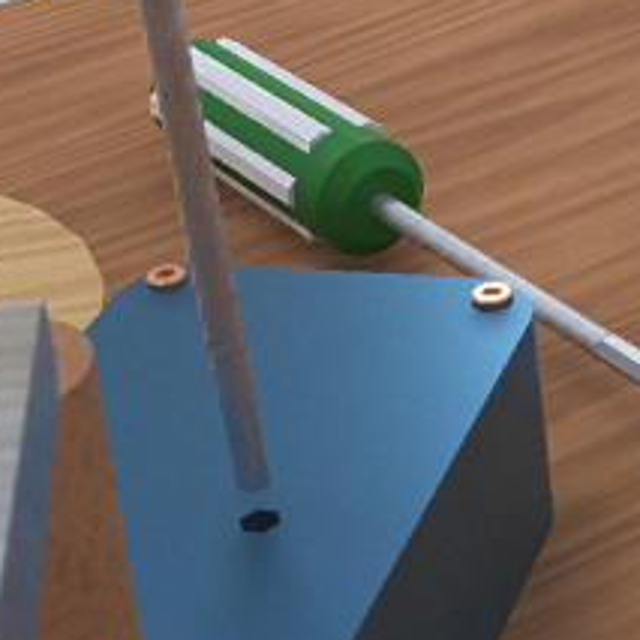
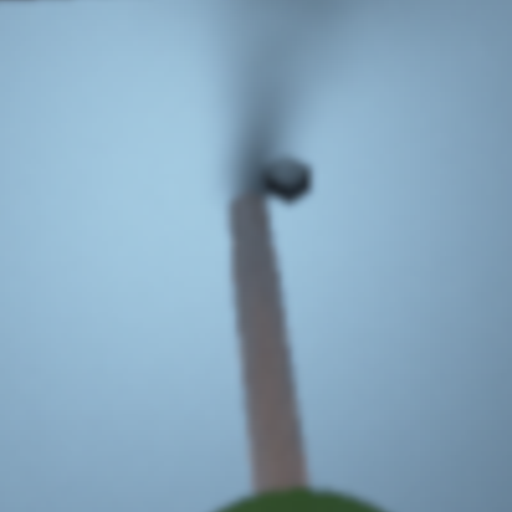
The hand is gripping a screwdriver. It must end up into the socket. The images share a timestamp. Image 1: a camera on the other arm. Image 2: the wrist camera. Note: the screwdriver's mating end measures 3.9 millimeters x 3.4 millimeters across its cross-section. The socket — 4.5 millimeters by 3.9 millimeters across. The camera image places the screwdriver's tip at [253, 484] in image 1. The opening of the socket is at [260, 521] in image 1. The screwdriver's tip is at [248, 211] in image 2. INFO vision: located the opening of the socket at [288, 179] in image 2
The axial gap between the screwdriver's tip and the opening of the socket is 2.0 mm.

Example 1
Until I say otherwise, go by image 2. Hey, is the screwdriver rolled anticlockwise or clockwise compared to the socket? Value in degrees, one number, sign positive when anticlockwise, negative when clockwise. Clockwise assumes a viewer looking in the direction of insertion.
-3
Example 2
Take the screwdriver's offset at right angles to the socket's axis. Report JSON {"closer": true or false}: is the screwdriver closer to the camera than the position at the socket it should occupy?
{"closer": false}
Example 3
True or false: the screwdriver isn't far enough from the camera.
False
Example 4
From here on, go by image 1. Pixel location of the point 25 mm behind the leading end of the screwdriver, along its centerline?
[212, 272]
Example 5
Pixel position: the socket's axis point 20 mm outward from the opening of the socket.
[230, 349]
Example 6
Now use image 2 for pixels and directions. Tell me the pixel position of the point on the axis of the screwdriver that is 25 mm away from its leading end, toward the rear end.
[262, 331]
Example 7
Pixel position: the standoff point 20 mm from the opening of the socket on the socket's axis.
[292, 271]
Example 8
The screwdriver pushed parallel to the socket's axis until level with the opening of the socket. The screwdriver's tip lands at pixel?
[248, 203]
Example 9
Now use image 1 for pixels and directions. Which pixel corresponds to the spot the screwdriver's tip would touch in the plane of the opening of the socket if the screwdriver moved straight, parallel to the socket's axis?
[256, 500]
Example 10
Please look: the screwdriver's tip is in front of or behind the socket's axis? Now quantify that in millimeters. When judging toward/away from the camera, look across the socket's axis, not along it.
3.9 mm behind
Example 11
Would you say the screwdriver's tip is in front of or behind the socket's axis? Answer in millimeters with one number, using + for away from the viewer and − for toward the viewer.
3.9
